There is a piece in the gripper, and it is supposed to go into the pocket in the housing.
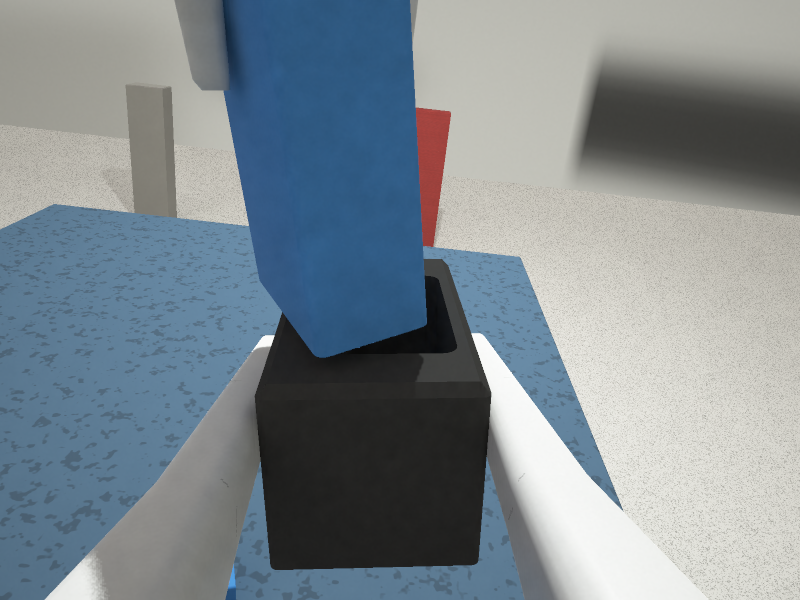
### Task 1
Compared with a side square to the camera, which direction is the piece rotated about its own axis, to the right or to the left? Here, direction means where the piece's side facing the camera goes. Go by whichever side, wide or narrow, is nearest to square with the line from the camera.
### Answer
Right
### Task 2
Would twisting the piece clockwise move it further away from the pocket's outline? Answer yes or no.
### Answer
No
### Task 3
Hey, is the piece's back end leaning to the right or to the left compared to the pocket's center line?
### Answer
Left
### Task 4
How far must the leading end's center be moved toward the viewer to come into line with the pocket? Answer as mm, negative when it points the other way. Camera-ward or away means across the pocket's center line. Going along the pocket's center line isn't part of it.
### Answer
-6.8
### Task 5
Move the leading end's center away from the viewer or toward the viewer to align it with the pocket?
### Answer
Away
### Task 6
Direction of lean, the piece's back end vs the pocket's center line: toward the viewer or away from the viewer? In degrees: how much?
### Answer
5° toward
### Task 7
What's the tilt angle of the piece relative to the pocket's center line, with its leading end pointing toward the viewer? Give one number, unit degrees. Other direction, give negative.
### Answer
-5
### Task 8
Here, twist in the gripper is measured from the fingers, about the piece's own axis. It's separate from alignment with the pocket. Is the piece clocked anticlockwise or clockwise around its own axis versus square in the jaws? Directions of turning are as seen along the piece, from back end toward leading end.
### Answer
Anticlockwise
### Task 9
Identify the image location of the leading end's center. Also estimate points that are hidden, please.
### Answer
(336, 299)
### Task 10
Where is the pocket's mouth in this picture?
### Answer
(391, 309)
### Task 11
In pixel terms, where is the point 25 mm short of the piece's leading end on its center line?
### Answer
(322, 193)
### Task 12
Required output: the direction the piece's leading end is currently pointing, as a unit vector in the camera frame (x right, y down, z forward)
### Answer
[0.07, 0.88, 0.46]
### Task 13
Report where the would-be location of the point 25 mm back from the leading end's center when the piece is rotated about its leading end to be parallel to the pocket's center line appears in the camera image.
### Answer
(332, 190)
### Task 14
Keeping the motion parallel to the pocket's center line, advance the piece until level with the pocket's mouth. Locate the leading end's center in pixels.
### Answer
(336, 321)
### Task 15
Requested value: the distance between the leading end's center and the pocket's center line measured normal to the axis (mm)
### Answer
14.4
